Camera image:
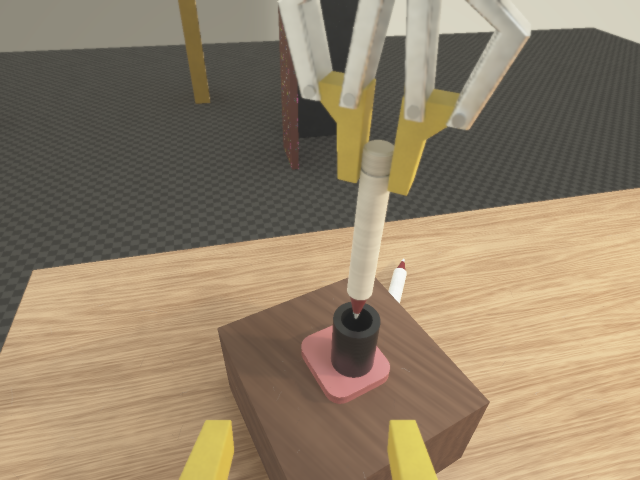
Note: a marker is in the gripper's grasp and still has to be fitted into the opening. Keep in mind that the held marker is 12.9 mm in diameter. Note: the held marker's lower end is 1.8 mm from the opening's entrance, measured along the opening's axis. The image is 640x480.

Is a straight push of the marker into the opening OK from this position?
Yes. It's lined up and straight, so slide it straight in.
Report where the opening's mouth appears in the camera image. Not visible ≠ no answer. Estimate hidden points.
(356, 319)
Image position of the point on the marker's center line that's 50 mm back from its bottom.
(365, 248)
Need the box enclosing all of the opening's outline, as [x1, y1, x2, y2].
[341, 307, 372, 331]
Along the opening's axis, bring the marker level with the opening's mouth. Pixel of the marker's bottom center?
(355, 319)
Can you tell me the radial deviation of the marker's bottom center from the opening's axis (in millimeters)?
1 mm
